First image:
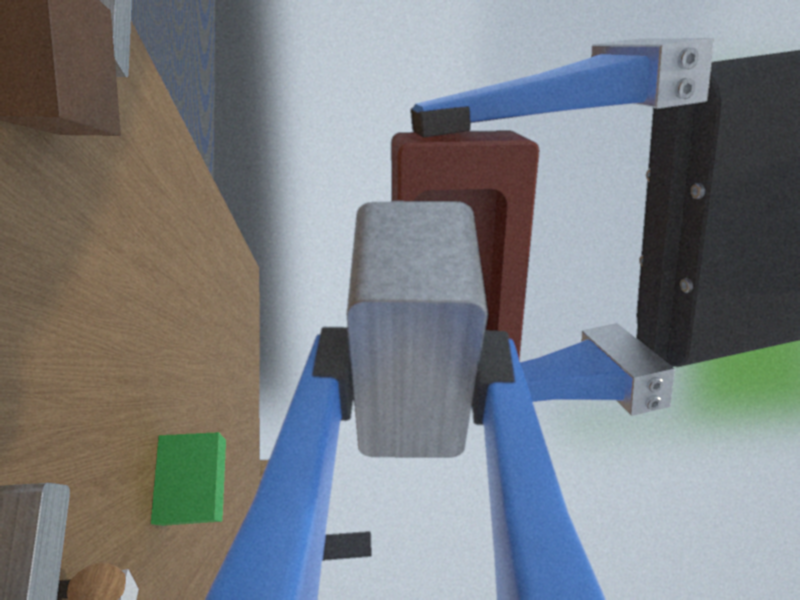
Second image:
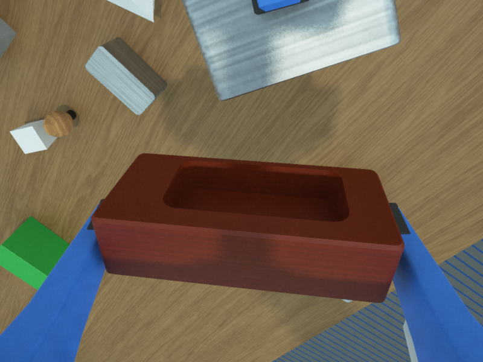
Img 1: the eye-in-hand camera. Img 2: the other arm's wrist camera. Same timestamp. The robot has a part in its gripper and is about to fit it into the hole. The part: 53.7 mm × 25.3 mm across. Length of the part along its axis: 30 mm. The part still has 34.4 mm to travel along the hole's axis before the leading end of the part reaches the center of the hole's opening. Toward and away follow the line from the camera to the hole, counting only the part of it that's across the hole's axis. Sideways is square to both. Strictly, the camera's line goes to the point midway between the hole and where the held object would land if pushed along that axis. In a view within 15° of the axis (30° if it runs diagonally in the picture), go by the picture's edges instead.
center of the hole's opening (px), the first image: (456, 281)
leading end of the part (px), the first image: (412, 292)
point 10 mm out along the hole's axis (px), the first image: (463, 293)
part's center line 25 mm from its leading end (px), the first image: (413, 373)
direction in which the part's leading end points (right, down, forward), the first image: [0.01, -0.71, 0.71]
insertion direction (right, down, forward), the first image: [-0.11, -0.41, 0.91]
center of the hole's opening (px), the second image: (256, 187)
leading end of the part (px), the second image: (303, 67)
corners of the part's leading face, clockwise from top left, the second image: (230, 86), (383, 34), (405, 42), (217, 103)
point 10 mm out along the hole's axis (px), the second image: (257, 161)
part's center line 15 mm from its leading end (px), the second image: (290, 18)
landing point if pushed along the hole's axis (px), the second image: (293, 162)
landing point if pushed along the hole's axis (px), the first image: (397, 246)

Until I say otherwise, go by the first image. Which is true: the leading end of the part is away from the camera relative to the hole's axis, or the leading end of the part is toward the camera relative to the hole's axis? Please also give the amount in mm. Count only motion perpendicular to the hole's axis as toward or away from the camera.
toward, 18.0 mm

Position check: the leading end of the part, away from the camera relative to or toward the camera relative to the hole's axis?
toward

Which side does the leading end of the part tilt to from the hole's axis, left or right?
right

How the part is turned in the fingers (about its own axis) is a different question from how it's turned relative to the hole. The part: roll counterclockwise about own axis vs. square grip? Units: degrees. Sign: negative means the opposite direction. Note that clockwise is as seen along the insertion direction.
0

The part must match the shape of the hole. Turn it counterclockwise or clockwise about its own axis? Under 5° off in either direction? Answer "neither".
neither

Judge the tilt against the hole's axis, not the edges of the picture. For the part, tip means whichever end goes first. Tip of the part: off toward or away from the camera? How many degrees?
Toward, 17°

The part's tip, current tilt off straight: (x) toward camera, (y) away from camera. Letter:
x
